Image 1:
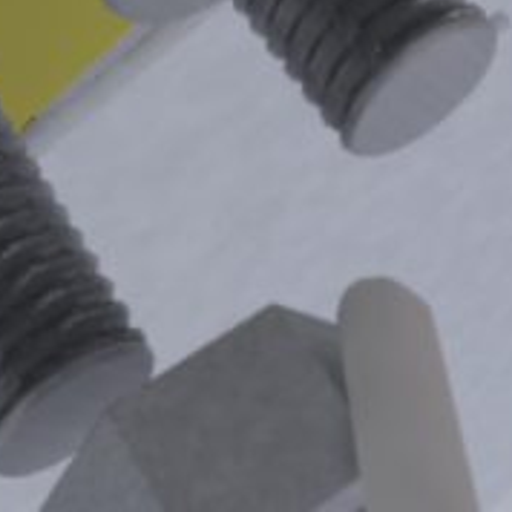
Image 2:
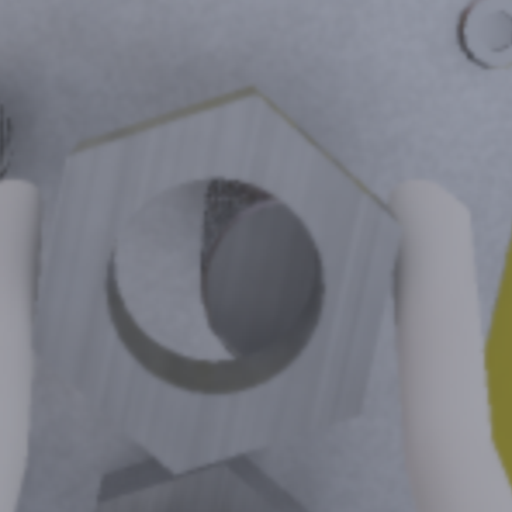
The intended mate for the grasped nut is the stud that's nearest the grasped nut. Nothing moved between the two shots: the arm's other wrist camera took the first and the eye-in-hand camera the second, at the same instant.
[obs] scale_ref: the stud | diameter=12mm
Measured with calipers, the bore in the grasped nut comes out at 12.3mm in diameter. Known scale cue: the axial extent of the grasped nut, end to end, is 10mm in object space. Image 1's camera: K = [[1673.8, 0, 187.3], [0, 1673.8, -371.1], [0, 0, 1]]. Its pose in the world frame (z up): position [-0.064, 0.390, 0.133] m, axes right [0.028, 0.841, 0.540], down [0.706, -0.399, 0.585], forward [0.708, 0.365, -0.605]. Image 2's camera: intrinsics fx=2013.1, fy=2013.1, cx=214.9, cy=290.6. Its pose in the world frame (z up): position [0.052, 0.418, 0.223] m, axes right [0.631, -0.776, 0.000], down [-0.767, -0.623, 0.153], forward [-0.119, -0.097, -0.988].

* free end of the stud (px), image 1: (76, 416)
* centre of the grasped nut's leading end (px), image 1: (188, 421)
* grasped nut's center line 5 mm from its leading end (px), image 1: (235, 498)
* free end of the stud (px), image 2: (292, 287)
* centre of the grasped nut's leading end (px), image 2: (215, 262)
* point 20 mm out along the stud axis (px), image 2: (306, 343)
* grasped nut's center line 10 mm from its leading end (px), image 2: (215, 286)
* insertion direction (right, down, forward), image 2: [0.00, -0.15, 0.99]
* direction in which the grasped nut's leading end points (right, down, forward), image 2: [0.00, -0.15, 0.99]
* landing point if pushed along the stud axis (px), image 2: (215, 252)
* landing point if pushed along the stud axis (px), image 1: (149, 358)
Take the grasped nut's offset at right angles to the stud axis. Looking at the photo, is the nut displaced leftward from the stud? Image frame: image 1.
No
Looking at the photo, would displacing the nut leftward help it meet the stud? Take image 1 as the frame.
Yes
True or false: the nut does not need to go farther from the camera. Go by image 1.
False
